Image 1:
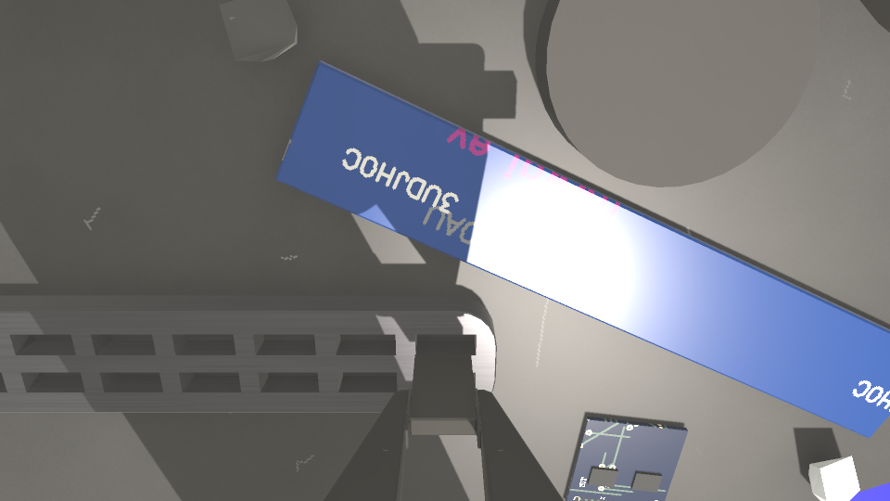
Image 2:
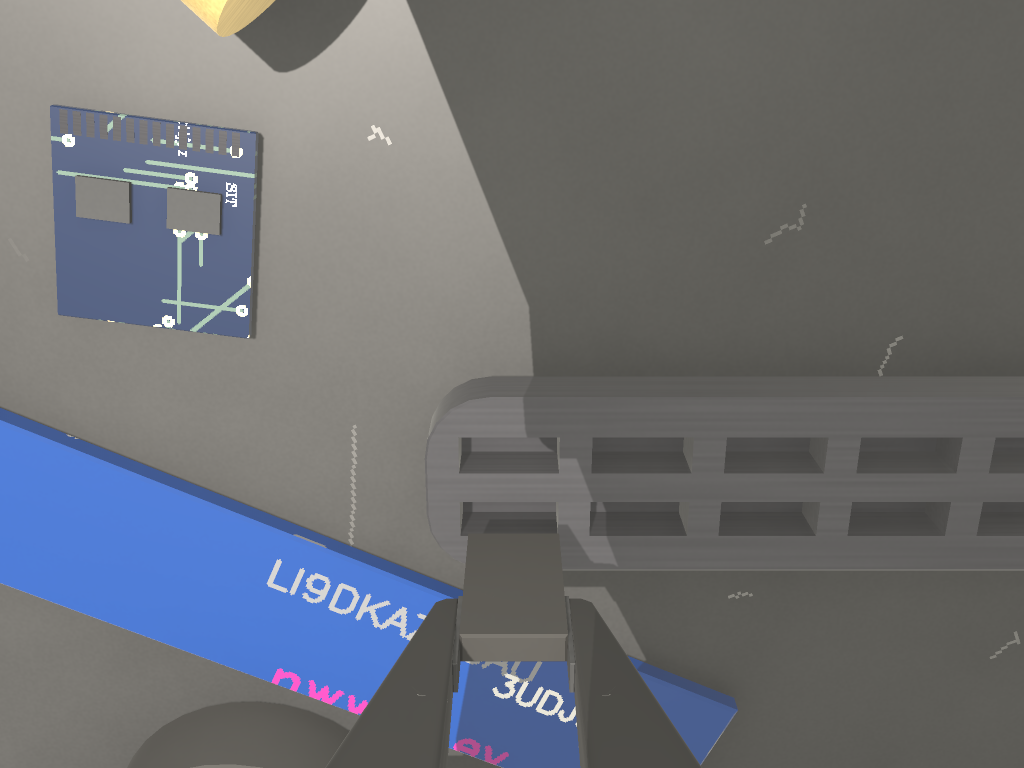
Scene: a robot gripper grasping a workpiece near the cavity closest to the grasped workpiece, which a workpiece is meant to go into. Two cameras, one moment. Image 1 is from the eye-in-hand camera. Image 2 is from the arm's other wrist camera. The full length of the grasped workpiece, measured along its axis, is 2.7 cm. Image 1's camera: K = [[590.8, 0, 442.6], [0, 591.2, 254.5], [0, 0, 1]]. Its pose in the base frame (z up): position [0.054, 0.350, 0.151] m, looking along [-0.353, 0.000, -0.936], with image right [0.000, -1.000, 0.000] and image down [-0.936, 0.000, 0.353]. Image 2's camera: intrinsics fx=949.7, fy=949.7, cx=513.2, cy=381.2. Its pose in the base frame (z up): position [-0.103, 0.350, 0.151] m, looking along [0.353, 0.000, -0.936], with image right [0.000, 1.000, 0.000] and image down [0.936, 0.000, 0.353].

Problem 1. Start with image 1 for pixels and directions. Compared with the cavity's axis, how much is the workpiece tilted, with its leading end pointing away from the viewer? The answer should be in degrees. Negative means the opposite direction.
0
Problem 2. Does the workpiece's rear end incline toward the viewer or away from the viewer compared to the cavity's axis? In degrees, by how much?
0°
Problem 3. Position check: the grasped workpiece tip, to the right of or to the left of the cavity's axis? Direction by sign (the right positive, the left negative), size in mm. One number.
-1
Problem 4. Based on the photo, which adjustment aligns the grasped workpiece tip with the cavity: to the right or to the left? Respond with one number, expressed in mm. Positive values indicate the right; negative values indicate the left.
1
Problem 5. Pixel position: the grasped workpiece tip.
[443, 361]
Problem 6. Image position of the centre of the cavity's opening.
[445, 345]
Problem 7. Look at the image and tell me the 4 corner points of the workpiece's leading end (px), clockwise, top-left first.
[415, 353], [471, 353], [470, 368], [415, 368]
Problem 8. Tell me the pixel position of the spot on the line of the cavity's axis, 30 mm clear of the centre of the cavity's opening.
[446, 411]
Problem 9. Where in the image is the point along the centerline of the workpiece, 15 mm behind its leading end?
[443, 394]
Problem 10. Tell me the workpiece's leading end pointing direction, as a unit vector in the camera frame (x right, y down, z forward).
[0.00, -0.35, 0.94]
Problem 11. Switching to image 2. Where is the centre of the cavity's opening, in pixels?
[509, 519]
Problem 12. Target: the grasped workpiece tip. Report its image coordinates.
[513, 544]
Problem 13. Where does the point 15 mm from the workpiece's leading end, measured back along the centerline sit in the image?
[513, 597]
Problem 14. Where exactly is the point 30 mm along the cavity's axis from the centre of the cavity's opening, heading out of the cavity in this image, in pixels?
[508, 624]
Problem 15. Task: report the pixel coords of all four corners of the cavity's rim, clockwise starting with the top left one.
[459, 502], [558, 502], [557, 536], [460, 536]
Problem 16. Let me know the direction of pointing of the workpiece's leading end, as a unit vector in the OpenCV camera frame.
[0.00, -0.35, 0.94]
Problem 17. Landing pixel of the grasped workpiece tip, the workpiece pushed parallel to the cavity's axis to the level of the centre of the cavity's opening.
[513, 518]
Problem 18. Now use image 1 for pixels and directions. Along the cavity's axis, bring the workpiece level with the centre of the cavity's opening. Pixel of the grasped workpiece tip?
[443, 345]
